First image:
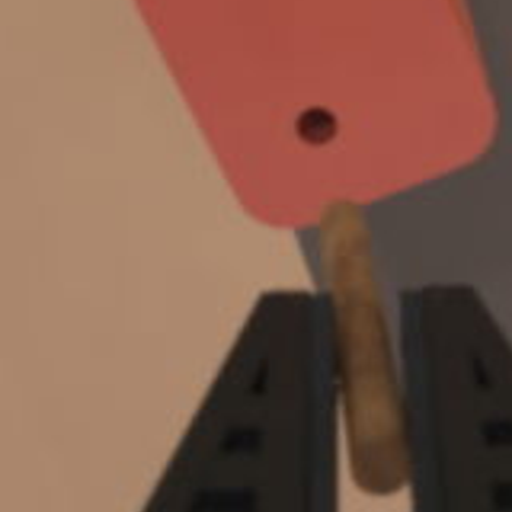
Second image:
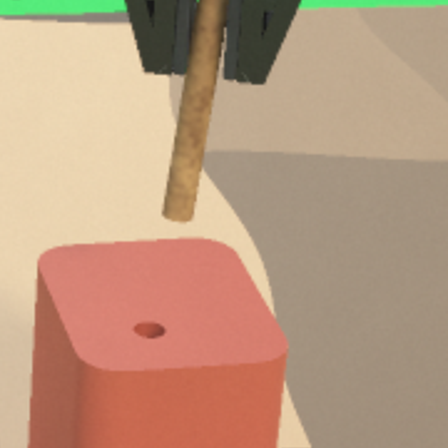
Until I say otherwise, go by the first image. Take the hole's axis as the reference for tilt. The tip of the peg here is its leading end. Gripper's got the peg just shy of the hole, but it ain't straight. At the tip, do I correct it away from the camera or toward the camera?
Toward
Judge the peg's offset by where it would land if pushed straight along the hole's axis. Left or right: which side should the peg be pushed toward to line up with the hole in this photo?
left
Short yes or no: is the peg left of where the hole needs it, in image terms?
No
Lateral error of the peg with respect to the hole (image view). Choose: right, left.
Right
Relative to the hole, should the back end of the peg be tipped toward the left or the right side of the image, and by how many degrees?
Toward the left side, 4 degrees
